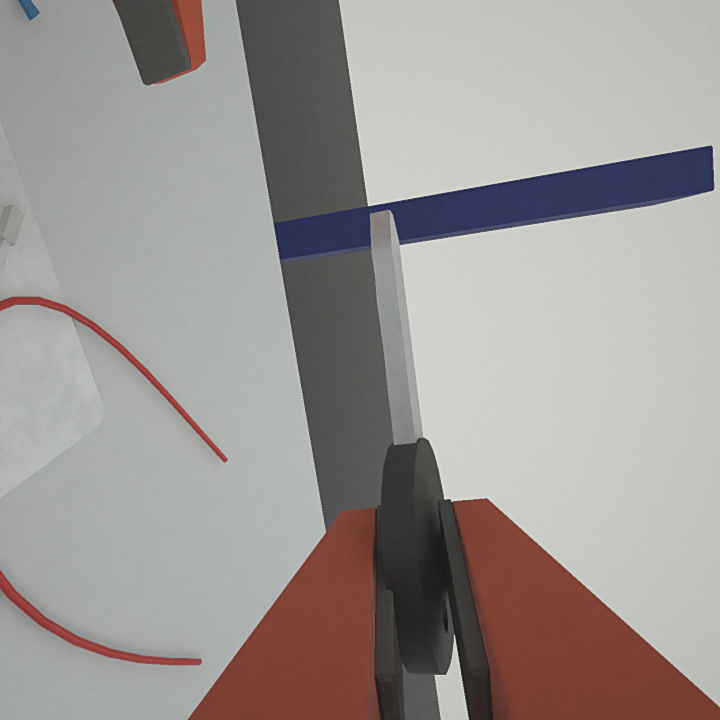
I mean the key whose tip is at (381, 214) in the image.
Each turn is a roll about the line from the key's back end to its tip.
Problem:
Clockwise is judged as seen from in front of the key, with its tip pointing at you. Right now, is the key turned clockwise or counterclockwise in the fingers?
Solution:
clockwise
